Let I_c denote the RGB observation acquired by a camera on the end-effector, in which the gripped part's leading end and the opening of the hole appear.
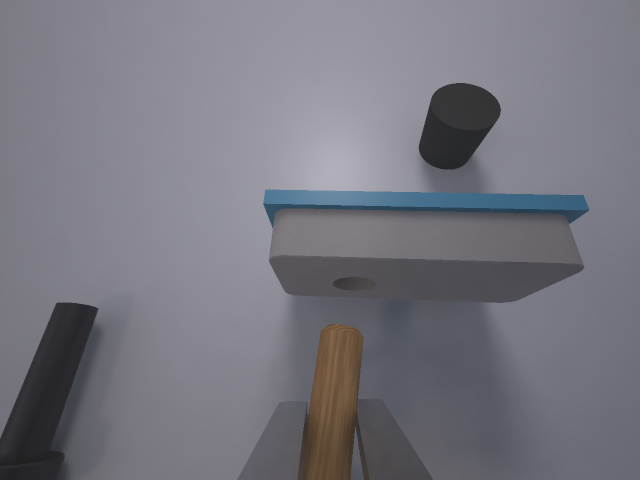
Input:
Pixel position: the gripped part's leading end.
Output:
x=342, y=327

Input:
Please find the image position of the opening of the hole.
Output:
x=354, y=284

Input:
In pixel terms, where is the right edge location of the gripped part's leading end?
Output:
x=357, y=329

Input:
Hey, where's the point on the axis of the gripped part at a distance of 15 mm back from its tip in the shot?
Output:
x=334, y=393

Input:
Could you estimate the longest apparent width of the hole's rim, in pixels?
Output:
44

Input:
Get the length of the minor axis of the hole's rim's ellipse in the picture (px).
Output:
14

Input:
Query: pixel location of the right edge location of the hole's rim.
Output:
x=376, y=284

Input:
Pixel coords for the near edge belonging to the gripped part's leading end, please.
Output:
x=342, y=324

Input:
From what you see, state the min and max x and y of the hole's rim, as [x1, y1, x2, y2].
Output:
[332, 277, 376, 290]

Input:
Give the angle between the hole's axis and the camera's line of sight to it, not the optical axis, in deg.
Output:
72.2

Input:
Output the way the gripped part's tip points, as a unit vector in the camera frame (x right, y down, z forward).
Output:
[0.15, -0.90, 0.40]

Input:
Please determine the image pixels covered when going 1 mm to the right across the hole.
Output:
3.6

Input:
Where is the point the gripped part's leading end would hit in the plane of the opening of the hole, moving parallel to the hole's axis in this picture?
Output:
x=343, y=280

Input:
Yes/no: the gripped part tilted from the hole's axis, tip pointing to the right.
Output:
yes

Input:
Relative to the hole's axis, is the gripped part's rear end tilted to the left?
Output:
yes

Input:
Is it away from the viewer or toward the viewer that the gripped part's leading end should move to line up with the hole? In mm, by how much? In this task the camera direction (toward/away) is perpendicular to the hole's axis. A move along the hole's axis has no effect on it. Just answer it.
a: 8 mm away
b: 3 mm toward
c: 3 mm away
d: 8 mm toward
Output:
c

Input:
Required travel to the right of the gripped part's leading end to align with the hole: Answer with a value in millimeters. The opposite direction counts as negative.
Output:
3

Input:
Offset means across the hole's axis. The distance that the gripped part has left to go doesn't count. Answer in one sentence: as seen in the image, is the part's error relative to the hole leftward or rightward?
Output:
Its error is leftward.

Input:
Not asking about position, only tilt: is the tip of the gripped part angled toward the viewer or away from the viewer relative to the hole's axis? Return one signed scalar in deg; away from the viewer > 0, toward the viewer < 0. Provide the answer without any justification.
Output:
-1.4
